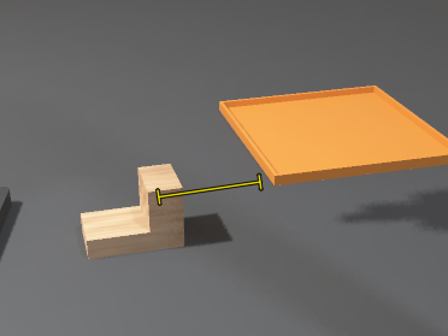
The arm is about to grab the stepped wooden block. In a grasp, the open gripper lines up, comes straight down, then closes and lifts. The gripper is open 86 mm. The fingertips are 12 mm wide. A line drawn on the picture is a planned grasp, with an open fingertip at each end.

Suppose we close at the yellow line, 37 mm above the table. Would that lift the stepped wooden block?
No.
